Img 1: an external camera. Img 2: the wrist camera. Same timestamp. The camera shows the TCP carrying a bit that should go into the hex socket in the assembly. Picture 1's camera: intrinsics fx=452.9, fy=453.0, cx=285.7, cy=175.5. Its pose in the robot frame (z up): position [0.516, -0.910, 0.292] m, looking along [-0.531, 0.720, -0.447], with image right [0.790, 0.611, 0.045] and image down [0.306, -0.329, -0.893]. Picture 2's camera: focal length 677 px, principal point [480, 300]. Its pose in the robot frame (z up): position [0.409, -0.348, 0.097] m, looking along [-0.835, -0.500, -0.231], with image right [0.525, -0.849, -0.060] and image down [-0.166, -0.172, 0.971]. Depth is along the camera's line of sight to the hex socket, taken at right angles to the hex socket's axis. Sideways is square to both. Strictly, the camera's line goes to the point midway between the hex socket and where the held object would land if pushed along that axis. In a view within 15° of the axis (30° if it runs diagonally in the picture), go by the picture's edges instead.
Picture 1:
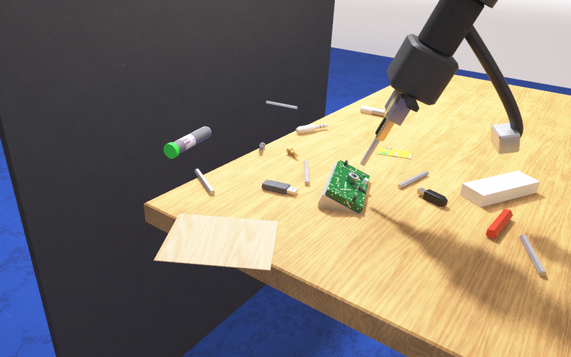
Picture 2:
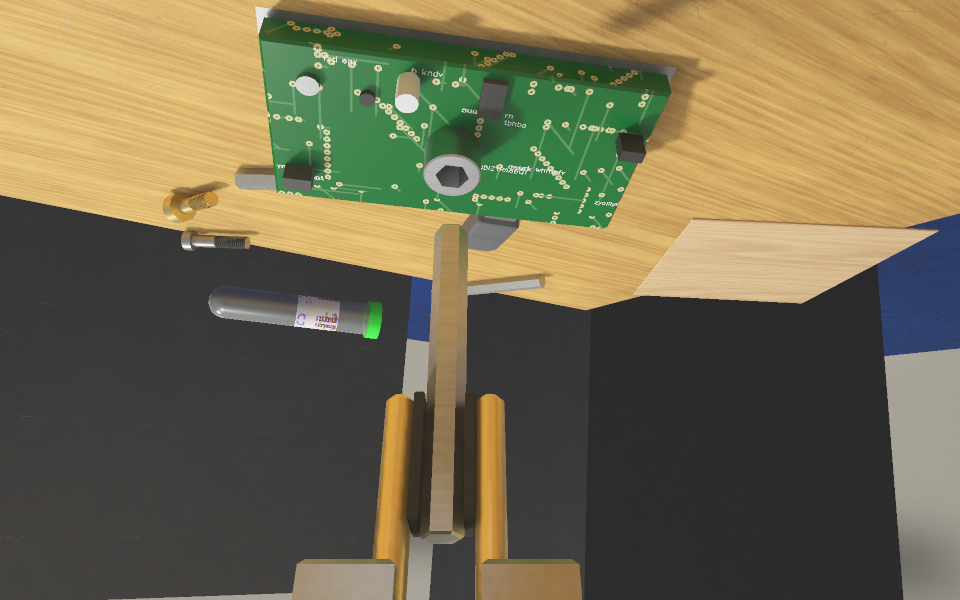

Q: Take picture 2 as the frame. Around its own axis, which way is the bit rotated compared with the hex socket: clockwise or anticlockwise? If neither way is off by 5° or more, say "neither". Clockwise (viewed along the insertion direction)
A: Anticlockwise
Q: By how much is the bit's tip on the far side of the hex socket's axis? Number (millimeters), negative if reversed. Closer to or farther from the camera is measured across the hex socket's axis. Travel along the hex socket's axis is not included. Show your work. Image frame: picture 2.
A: Picture 2: leading end at [451, 232], hex socket at [452, 176]
Picture 1: leading end at [362, 164], hex socket at [354, 175]
Let g be the gap along the axis, d the offset away from picture 2's camera, and s the offset to the right in picture 2
s ≈ 0.3 mm
In picture 2 it looks 12.7 mm out along the axis: 0.7 g + 0.71 d = 12.7
In picture 1 it looks 17.8 mm out along the axis: 0.9 g - 0.09 d - 0.42 s = 17.8
Solving: g = 19.8 mm, d = -1.6 mm
Answer: -1.6
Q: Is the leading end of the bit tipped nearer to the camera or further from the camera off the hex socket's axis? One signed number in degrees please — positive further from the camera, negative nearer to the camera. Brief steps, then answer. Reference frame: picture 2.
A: If it were straight, the bit would be seen about 49° from end-on
It's seen about 49° from end-on
Its back end leans 49 - 49 = 0°
Answer: 0
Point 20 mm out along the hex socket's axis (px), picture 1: [361, 163]
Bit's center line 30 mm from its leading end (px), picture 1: [373, 145]
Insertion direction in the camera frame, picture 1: [-0.40, 0.77, 0.49]
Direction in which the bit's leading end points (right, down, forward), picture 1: [-0.40, 0.77, 0.49]
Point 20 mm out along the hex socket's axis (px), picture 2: [450, 237]
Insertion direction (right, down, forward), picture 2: [0.00, -0.82, 0.57]
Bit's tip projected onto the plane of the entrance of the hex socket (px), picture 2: [453, 172]
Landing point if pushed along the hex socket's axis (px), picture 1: [355, 176]
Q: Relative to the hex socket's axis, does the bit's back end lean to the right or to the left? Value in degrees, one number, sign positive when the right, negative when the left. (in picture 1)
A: 0
